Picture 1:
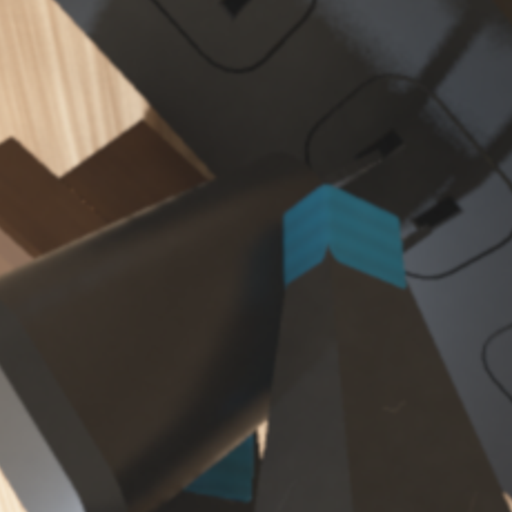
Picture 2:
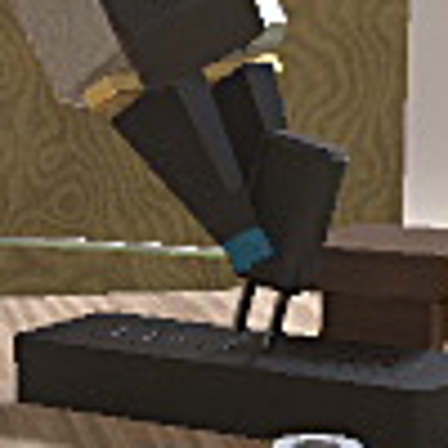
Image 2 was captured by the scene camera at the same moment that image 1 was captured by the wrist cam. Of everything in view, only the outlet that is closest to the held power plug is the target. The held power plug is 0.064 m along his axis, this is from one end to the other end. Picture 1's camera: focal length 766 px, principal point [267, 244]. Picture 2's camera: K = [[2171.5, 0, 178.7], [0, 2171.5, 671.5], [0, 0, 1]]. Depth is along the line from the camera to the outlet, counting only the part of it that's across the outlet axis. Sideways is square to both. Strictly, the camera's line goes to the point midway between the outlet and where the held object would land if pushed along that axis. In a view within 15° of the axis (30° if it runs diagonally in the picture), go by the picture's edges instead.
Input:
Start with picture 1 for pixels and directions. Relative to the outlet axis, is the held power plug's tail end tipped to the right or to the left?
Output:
left
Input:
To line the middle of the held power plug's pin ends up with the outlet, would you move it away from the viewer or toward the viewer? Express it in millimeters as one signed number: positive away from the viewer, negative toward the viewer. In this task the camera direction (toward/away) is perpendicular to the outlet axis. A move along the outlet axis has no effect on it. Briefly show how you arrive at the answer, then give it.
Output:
Picture 1: leading end at [392, 199], outlet at [408, 183]
Picture 2: leading end at [253, 339], outlet at [249, 347]
Let g be the gap along the axis, d the offset away from picture 1's camera, and s the offset to the right in picture 1
s ≈ -0.7 mm
In picture 1 it looks 3.1 mm out along the axis: 0.55 g + 0.84 d = 3.1
In picture 2 it looks 2.4 mm out along the axis: 0.98 g + 0.19 d + 0.05 s = 2.4
Solving: g = 2.0 mm, d = 2.4 mm
So: -2.4
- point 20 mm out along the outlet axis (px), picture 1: [359, 257]
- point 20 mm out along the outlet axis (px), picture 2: [249, 283]
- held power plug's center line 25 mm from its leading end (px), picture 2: [274, 263]
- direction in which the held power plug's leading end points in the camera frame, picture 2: [-0.25, 0.89, 0.38]
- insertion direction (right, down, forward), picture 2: [0.01, 0.94, 0.34]
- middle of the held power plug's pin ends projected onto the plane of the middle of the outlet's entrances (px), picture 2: [253, 346]
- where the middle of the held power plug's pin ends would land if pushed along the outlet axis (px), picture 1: [396, 192]
